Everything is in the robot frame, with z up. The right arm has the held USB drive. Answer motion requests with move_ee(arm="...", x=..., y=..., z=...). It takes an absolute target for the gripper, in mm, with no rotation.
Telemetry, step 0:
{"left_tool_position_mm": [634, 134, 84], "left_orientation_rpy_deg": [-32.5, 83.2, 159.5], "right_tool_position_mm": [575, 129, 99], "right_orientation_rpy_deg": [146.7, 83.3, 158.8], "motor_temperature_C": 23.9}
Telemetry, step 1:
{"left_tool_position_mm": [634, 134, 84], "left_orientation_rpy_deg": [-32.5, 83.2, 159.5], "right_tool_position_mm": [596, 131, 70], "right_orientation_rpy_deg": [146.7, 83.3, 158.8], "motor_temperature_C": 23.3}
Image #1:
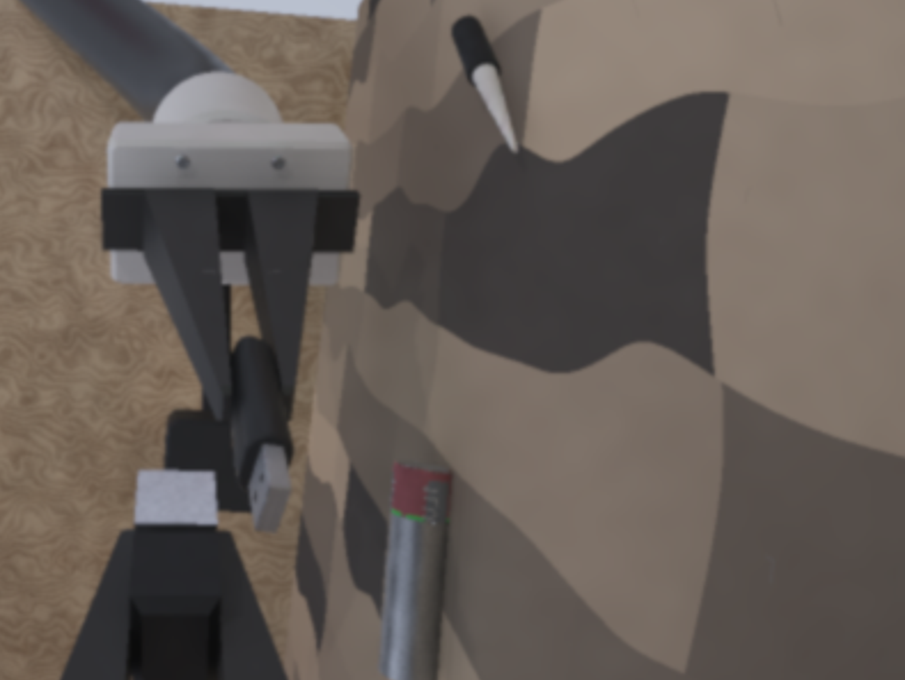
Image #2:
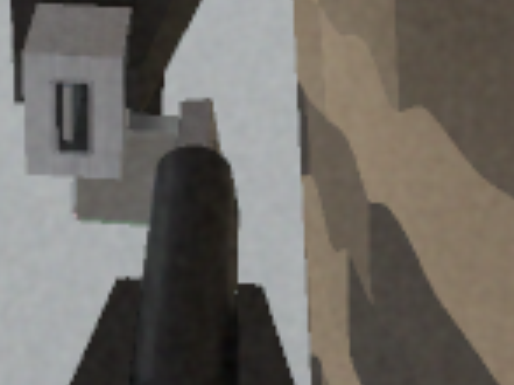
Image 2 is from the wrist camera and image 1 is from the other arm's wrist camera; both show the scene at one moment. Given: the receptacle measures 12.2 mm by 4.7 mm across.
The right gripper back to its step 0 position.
move_ee(arm="right", x=575, y=129, z=99)
